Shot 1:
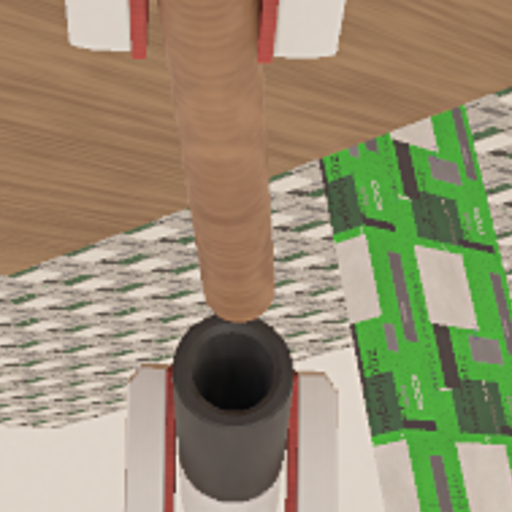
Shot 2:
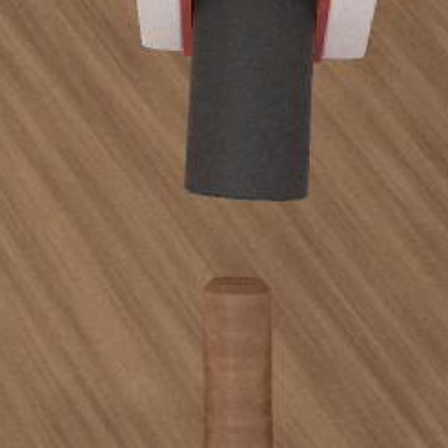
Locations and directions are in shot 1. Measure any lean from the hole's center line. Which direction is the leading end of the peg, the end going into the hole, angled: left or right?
right

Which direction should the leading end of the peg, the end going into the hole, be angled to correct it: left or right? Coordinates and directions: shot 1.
left

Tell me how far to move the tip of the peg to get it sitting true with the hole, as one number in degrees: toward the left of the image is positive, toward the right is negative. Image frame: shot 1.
3.1°

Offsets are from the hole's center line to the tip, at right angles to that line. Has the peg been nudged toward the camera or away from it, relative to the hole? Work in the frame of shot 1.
Away from it

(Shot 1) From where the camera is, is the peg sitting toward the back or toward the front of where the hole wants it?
back

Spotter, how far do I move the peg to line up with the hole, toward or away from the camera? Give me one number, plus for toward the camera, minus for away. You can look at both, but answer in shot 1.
+5.6 mm
